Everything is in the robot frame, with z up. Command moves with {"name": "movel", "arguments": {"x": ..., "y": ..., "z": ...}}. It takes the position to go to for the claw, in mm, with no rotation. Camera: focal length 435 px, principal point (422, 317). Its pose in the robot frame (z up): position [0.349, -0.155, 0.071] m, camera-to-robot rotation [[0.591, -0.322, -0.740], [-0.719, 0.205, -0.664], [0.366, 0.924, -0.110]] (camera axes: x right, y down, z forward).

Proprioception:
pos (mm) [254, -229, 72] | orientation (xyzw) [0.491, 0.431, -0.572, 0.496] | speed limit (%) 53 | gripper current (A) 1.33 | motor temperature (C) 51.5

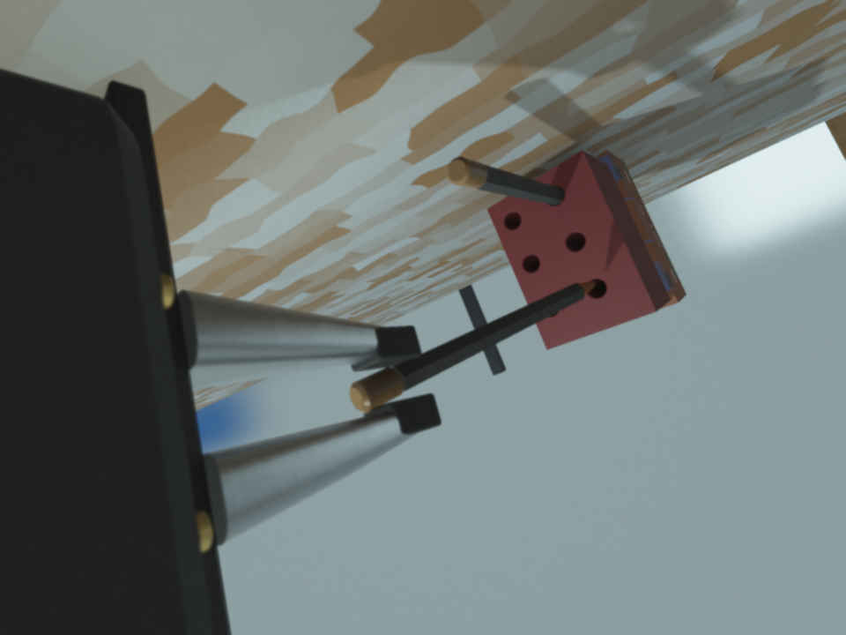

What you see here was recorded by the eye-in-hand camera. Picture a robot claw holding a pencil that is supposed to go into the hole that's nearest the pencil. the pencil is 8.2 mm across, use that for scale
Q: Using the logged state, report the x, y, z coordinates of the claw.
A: [254, -229, 72]

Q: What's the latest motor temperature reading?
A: 51.5 C

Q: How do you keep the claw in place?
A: {"name": "movel", "arguments": {"x": 254, "y": -229, "z": 72}}

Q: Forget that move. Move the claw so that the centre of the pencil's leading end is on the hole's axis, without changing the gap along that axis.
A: {"name": "movel", "arguments": {"x": 251, "y": -228, "z": 74}}
